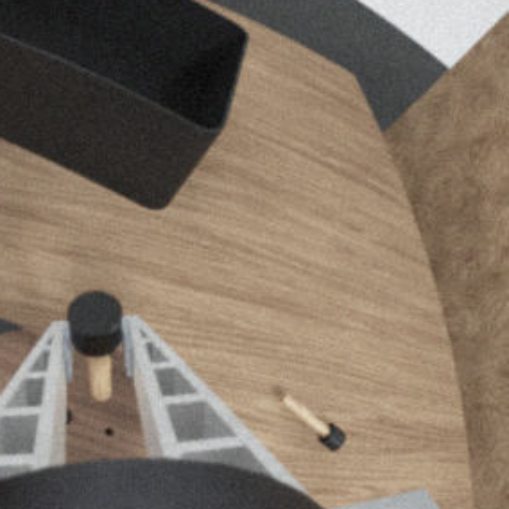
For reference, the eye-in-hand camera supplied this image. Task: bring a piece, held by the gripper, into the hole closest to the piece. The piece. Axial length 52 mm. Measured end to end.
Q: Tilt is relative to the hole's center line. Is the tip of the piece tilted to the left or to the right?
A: The tip is tilted to the right.

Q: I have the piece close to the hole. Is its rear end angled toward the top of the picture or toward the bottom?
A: Top

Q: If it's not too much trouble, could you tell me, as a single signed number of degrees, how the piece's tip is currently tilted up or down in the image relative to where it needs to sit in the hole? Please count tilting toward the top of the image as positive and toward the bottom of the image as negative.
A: -6.8°

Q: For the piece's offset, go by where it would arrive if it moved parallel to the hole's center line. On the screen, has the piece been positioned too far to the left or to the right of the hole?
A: It has been positioned too far to the right.

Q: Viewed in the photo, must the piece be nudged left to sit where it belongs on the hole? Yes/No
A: Yes
